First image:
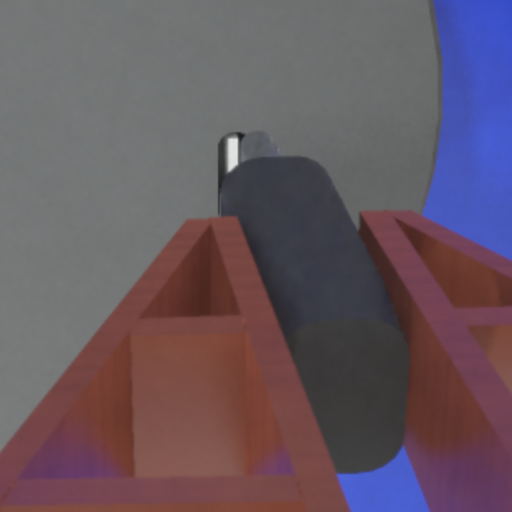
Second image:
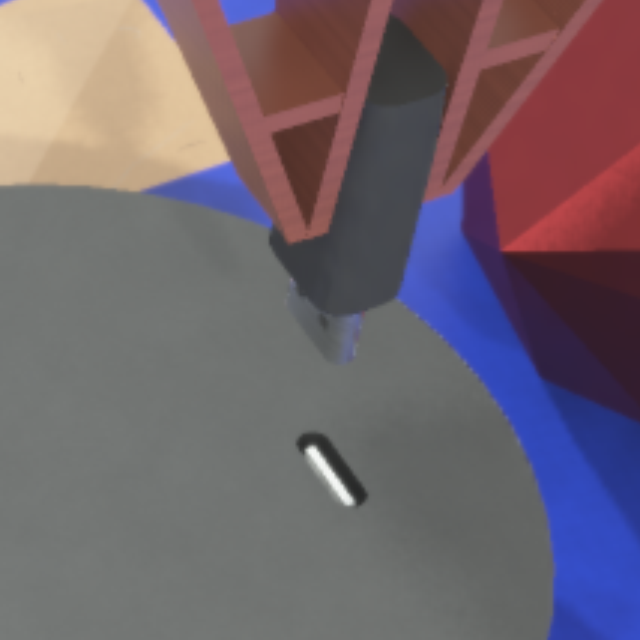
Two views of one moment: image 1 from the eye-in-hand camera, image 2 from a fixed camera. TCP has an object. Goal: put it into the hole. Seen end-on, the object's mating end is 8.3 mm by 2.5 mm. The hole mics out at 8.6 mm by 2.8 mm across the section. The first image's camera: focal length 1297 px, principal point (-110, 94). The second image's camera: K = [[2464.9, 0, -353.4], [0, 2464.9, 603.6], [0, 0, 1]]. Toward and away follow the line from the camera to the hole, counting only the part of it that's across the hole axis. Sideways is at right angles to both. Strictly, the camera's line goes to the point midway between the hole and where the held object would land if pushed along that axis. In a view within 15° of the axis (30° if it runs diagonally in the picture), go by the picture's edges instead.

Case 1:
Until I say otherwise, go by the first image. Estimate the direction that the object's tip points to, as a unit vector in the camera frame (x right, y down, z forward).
[0.09, -0.37, 0.92]

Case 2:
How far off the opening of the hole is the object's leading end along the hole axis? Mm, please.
11.3 mm

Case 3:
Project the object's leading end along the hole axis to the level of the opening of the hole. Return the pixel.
(233, 121)

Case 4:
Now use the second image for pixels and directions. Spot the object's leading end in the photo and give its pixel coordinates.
(319, 330)

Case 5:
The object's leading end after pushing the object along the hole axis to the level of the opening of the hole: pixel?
(298, 425)

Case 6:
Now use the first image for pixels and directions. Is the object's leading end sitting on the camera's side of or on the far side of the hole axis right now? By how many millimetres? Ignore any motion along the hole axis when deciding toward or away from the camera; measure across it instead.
camera's side, 5.0 mm

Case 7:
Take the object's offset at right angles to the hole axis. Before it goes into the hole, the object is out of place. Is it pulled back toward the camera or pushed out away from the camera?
Pulled back

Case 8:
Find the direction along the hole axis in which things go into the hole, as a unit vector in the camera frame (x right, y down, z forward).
[0.09, -0.37, 0.92]

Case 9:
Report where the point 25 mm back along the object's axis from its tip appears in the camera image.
(331, 371)

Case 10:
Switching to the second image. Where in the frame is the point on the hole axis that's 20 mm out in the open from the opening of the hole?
(373, 295)

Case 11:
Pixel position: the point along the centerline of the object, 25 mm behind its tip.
(373, 86)

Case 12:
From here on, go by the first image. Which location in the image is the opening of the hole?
(234, 178)

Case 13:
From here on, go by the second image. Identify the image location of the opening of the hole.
(331, 469)

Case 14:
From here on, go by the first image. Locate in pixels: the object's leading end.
(256, 180)
